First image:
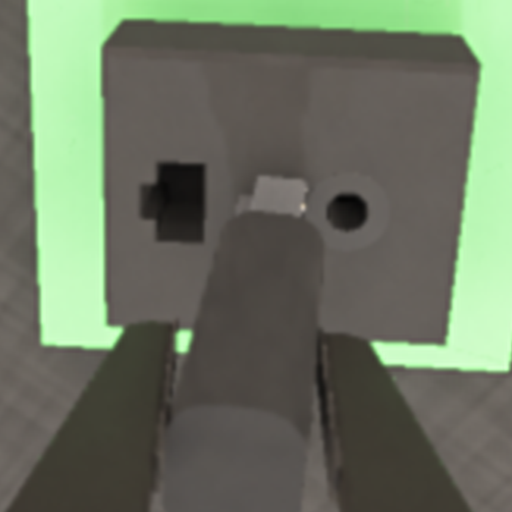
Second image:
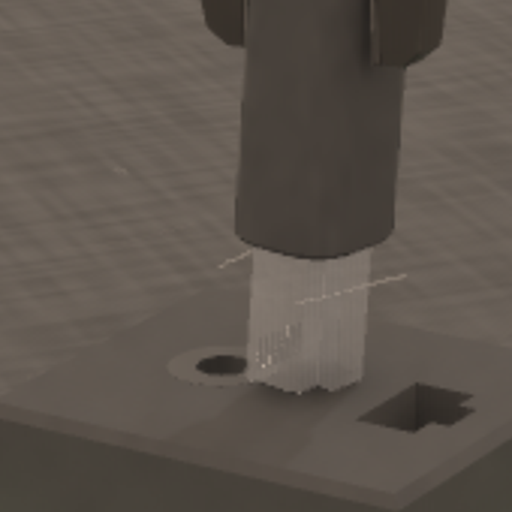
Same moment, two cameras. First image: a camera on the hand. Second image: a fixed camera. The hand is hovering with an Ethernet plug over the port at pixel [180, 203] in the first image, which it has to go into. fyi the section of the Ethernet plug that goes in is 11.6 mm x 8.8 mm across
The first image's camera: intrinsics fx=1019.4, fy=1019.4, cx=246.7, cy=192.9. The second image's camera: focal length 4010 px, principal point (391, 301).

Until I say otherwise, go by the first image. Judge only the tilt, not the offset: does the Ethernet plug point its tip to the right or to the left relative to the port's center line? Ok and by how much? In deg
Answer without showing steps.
3° right

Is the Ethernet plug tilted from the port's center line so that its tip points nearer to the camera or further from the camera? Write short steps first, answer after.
Tip at (278, 215)
50 mm back along its center line: (237, 447)
If it were straight, that would be at (267, 421)
The difference has a component of 31.4 px further from the camera
At about 9.04 px/mm, that's 31.4 / 9.04 = 3.5 mm
Its tail end leans asin(3.5 / 50) = 4° that way, so its tip points nearer to the camera
Answer: nearer
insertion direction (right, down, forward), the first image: [0.05, -0.36, 0.93]
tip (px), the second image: (304, 374)
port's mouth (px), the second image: (415, 407)
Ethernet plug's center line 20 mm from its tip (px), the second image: (316, 189)
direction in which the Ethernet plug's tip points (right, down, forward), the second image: [-0.07, 0.95, 0.32]
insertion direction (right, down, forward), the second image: [0.01, 0.94, 0.34]
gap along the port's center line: 0.7 mm
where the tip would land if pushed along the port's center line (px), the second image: (304, 380)
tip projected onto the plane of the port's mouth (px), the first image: (279, 213)
